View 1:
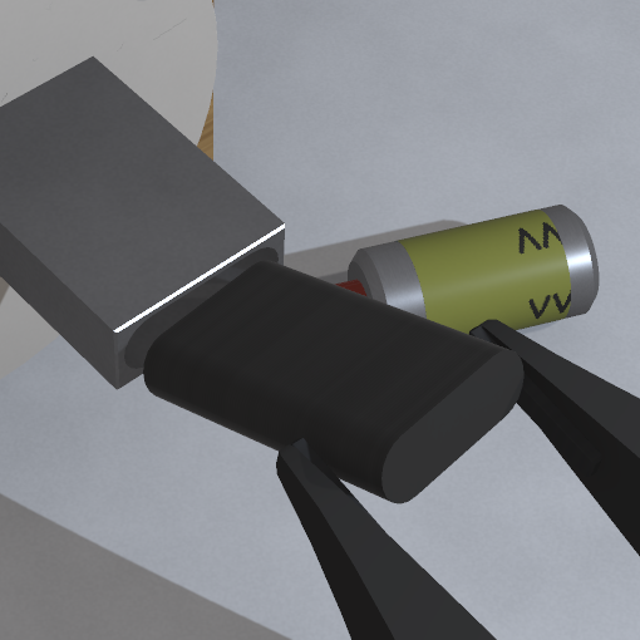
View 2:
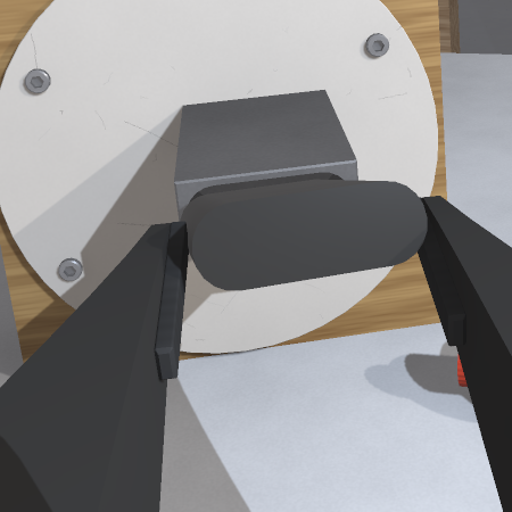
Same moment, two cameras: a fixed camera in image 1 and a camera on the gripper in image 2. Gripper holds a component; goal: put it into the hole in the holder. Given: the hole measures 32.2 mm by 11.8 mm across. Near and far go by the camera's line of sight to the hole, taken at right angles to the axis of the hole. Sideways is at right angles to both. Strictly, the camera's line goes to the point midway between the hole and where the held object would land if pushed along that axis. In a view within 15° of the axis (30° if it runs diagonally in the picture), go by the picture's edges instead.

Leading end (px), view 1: (215,327)
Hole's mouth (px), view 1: (203,307)
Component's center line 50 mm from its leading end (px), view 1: (450,423)
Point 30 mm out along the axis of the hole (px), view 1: (326,421)
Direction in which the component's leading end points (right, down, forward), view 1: [-0.72, -0.26, 0.64]
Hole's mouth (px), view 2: (270,207)
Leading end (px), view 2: (265,216)
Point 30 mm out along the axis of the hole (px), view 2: (281,281)
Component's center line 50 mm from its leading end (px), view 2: (311,234)
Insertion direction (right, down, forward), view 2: [-0.14, -0.25, 0.96]
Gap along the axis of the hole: 4.7 mm
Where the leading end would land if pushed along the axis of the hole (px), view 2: (263,206)
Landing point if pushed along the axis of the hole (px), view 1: (197,310)
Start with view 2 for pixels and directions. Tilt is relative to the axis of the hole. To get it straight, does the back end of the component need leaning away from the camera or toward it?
Away from the camera
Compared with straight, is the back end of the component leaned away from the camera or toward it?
Toward the camera
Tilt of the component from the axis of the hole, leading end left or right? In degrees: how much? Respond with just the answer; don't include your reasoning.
Left, 7 deg
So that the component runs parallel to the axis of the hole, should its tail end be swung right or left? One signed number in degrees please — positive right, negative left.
-7
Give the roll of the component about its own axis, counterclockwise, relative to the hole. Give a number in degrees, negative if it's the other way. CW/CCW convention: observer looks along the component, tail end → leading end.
0
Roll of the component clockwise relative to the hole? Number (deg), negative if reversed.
0
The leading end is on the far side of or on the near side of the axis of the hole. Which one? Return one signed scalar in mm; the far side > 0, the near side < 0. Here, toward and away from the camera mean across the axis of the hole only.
-0.3
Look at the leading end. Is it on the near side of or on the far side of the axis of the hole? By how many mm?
Near side, 0.3 mm
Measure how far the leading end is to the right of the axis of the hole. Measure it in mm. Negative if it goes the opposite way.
-1.2
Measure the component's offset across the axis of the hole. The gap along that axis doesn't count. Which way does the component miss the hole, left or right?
left
